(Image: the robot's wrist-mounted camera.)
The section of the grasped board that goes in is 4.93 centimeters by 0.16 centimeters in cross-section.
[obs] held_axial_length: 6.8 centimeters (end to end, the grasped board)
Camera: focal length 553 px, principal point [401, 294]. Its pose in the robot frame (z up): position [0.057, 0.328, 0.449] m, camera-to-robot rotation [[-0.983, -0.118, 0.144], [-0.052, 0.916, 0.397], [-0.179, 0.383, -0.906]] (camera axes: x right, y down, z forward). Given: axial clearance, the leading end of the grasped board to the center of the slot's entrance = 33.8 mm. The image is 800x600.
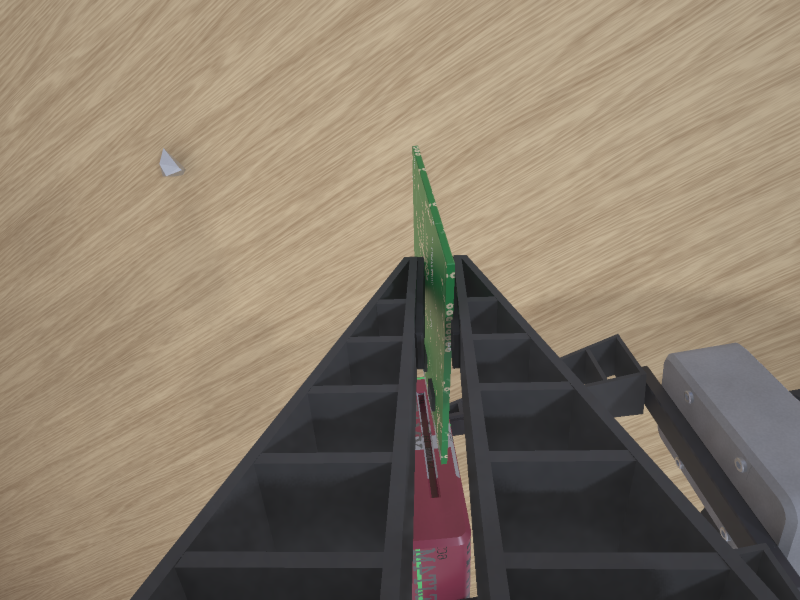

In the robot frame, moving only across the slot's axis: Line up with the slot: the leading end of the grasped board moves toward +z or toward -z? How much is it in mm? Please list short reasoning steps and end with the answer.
Move to the right ≈ -1.4 mm, along [-0.98, -0.10, -0.16]
Move away from the viewer ≈ 14.5 mm, along [0.17, -0.13, -0.98]
z: -1.4 × -0.16 + 14.5 × -0.98 = -14.0 mm
Final answer: -z, 14.0 mm
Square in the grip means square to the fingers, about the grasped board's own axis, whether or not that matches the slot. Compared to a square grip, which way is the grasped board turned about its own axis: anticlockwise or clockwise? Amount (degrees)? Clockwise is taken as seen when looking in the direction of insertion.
anticlockwise, 8°
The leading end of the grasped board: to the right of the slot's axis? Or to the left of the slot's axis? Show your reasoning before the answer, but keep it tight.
Leading end at [429, 392], slot at [427, 438]
Gap along the axis ≈ 33.8 mm
Pushed straight in, it lands at [432, 470]
Its miss has a component of 4.0 px to the right
Scale that way ≈ 2.91 px/mm
Offset = 4.0 / 2.91 = 1.4 mm
Final answer: right
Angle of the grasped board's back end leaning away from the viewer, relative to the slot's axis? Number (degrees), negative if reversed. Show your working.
If it were straight, the grasped board would be seen about 49° from end-on
It's seen about 39° from end-on
Its back end leans 49 - 39 = 10° toward the viewer, so its leading end points away from the viewer
Final answer: -10
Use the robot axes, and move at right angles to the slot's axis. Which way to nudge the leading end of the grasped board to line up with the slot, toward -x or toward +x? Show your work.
Move to the right ≈ -1.4 mm, along [-0.98, -0.10, -0.16]
Move away from the viewer ≈ 14.5 mm, along [0.17, -0.13, -0.98]
x: -1.4 × -0.98 + 14.5 × 0.17 = 3.8 mm
Final answer: +x
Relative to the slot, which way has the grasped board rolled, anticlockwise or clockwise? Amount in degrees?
anticlockwise, 3°
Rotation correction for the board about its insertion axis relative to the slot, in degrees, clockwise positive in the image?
+3
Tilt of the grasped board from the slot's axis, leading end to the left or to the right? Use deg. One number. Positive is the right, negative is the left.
-1
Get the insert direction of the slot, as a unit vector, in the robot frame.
[-0.08, 0.99, -0.14]
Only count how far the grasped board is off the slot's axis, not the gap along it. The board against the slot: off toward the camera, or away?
toward the camera
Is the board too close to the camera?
Yes.
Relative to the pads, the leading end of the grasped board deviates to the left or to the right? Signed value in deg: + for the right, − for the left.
-2
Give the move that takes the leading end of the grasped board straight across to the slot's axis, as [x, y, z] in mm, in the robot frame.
[3.8, -1.7, -14.0]
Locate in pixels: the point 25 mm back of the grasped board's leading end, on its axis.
[429, 333]
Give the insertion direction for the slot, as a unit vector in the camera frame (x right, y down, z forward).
[0.05, 0.86, 0.51]
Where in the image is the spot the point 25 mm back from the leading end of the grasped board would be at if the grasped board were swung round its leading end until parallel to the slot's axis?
[427, 323]
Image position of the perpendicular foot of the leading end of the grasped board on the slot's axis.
[424, 362]
